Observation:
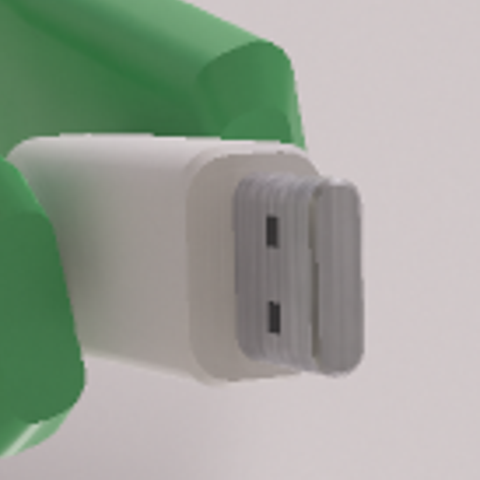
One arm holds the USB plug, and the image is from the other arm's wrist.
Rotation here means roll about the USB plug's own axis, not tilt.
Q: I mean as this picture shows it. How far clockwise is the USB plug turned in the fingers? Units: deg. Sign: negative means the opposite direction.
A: 18
